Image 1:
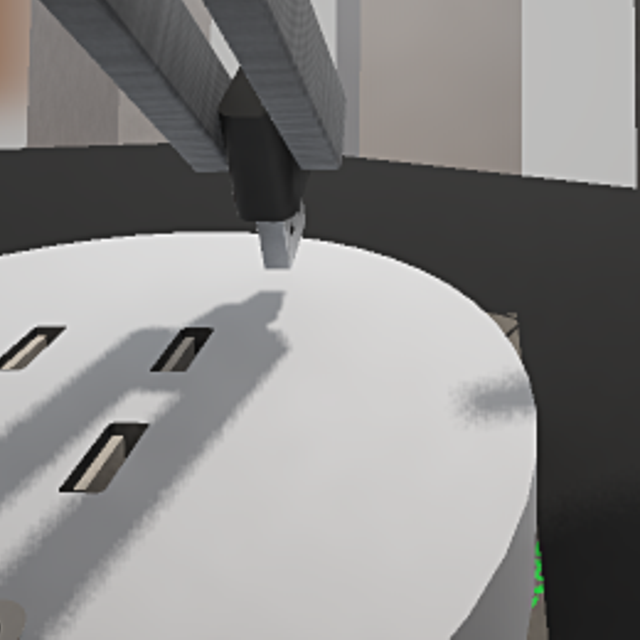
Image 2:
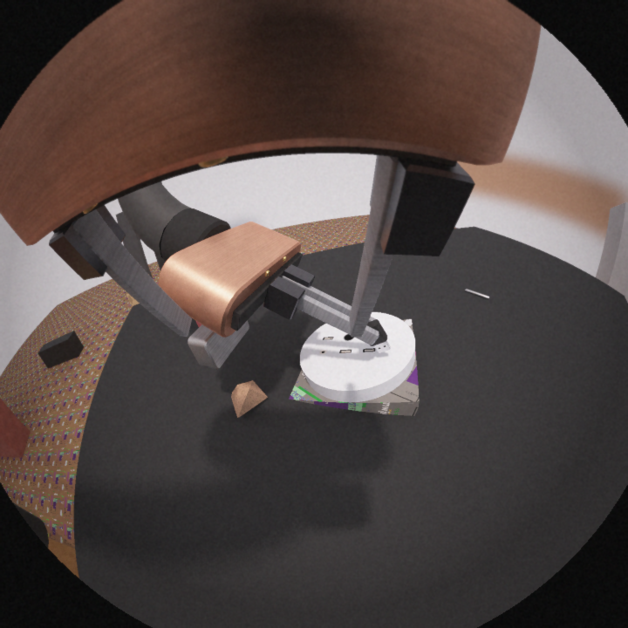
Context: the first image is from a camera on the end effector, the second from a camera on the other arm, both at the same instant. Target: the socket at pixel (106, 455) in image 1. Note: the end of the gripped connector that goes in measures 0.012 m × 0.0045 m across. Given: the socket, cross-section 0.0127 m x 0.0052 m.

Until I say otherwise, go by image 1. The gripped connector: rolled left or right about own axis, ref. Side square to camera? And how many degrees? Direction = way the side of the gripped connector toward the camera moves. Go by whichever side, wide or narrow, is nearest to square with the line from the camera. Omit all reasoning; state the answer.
18° left
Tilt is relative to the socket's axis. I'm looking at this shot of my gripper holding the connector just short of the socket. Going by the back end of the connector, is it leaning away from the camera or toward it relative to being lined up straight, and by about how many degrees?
Toward the camera, 19°
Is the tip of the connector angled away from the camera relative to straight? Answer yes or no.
yes
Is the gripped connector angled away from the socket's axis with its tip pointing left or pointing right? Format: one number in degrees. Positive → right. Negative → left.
7
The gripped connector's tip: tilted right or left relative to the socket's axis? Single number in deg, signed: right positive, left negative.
7
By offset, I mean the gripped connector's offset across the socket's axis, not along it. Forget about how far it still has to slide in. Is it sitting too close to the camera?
No
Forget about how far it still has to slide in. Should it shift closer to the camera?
Yes
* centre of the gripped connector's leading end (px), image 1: [285, 244]
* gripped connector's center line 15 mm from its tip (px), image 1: [274, 172]
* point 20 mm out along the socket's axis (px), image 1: [94, 295]
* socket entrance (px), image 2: [345, 351]
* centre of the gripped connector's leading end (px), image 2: [384, 349]
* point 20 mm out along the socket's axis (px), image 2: [341, 336]
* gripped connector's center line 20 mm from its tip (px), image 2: [375, 334]
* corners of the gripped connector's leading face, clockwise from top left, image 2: [379, 350], [390, 346], [390, 349], [378, 353]
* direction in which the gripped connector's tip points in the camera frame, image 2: [0.57, 0.76, 0.30]
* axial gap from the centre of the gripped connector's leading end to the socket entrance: 9 mm
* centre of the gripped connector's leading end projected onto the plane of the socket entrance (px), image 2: [385, 357]
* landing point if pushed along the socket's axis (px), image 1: [287, 297]
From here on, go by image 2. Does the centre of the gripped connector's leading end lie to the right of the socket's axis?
yes
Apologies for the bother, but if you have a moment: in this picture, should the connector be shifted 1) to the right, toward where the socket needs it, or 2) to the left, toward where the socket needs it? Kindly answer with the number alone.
2
